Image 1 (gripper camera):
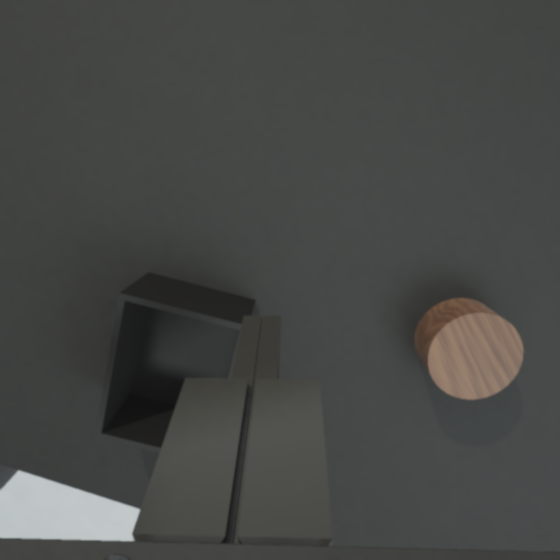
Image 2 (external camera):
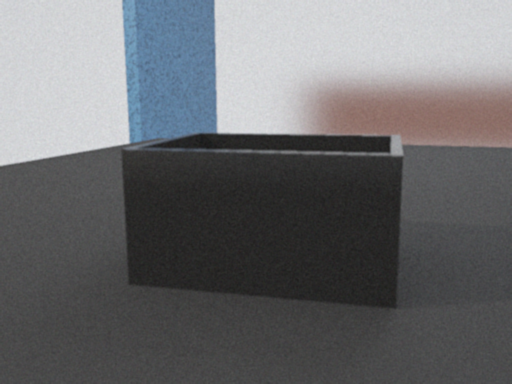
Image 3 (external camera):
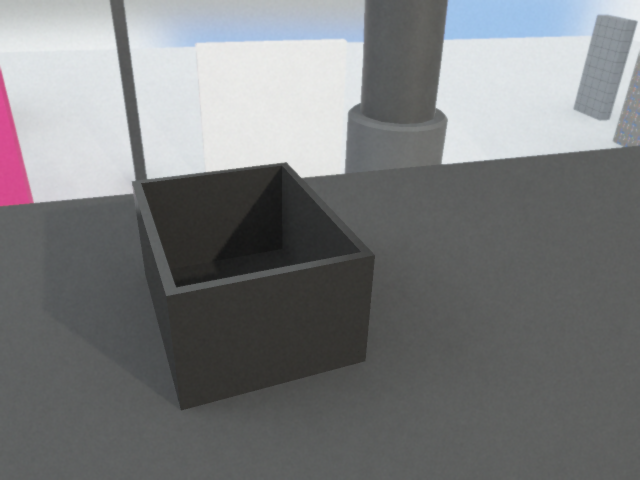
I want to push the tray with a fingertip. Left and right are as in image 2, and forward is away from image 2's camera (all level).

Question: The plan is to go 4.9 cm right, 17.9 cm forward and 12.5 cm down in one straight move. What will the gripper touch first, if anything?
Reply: Nothing
